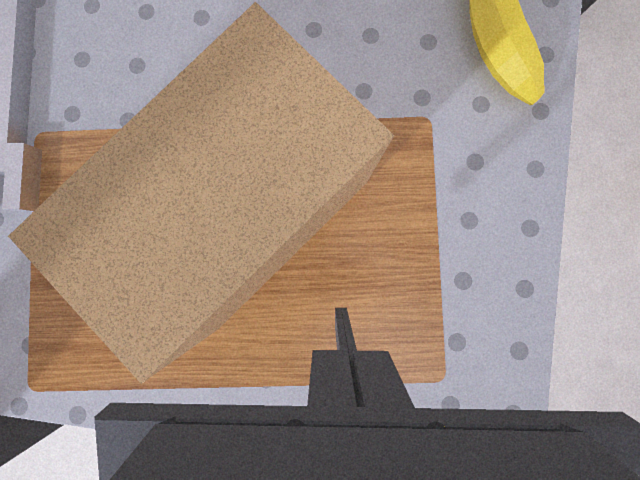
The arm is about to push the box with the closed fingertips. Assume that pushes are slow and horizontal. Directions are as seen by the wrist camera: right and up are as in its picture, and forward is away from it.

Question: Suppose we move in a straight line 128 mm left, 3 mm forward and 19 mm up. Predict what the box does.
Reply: It slides, and turns clockwise by about 30° (seen from above).
